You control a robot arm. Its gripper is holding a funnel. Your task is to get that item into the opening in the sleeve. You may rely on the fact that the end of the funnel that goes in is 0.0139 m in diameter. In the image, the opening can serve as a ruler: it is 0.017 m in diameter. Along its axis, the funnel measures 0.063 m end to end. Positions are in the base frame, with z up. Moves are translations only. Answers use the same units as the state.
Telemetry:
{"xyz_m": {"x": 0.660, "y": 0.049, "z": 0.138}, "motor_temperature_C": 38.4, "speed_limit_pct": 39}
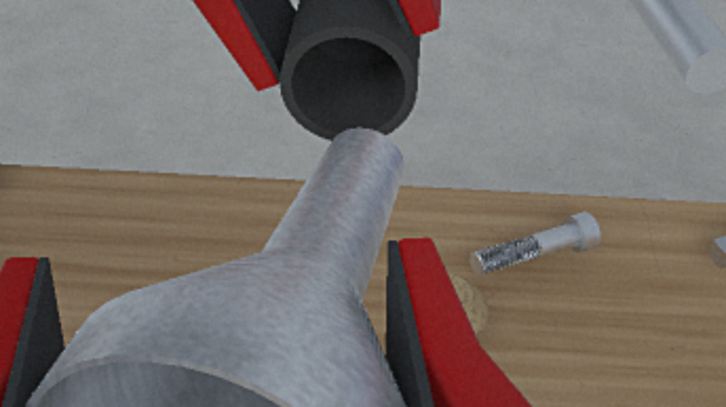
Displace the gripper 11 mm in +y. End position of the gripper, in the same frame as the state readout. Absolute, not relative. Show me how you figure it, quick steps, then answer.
Now at {"x": 0.660, "y": 0.049, "z": 0.138}
Move by {"x": 0.000, "y": 0.011, "z": 0.000}
x: 0.660 + 0.000 = 0.660
y: 0.049 + 0.011 = 0.060
z: 0.138 + 0.000 = 0.138
=> {"x": 0.660, "y": 0.060, "z": 0.138}
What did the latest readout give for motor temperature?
38.4 C
